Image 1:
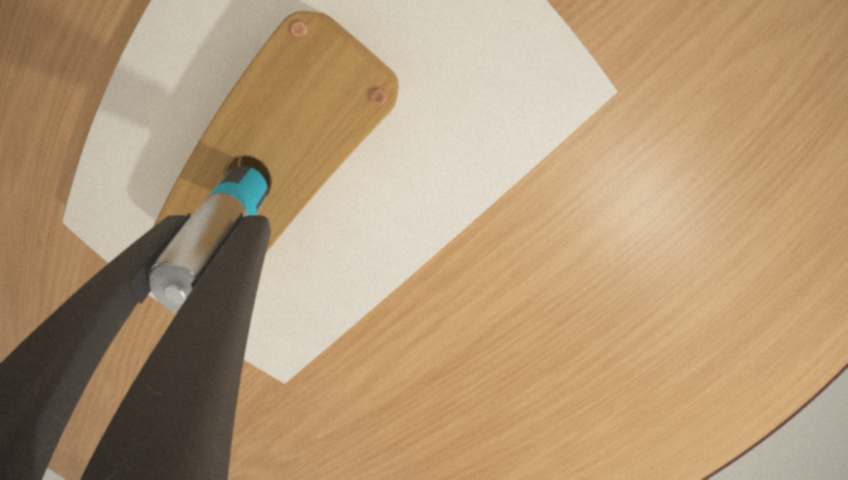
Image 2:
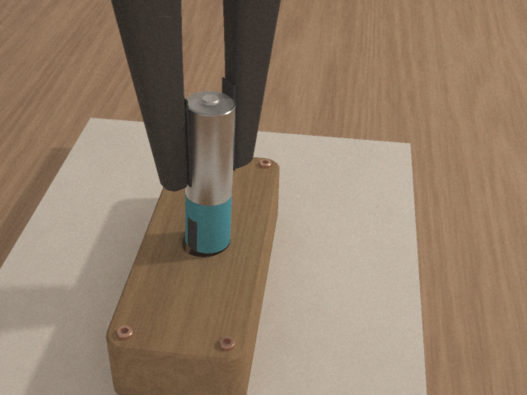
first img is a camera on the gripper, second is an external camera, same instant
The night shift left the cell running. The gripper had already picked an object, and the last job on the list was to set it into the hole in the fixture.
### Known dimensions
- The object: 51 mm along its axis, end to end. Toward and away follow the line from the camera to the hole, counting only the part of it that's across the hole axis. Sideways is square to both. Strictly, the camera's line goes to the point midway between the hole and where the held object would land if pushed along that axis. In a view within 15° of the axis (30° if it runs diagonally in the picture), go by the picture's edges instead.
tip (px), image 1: x=245, y=187
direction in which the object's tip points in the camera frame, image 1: [-0.08, -0.52, 0.85]
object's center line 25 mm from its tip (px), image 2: x=208, y=175
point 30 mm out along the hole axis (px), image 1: x=206, y=226
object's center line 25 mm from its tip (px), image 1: x=216, y=229
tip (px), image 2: x=207, y=239
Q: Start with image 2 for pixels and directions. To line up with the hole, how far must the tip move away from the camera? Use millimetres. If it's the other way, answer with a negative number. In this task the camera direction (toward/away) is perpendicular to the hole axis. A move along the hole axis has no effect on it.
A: 1.8
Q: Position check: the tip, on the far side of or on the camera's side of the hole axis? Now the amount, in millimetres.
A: 1.8 mm to the camera's side
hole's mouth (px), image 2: x=204, y=240
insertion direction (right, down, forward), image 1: [-0.05, -0.50, 0.86]
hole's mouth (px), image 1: x=246, y=179
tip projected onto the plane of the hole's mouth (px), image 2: x=207, y=243
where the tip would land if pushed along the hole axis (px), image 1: x=247, y=185
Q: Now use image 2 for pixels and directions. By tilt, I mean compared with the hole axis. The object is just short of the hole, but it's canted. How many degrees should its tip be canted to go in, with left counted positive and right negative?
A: -2°
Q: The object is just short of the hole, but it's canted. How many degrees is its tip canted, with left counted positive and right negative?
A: +2°
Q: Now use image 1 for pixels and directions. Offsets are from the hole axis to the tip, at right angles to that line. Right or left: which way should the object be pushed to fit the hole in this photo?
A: It should be pushed to the left.
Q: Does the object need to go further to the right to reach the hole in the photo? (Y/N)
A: N
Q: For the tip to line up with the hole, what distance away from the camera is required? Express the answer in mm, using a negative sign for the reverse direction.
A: -1.4
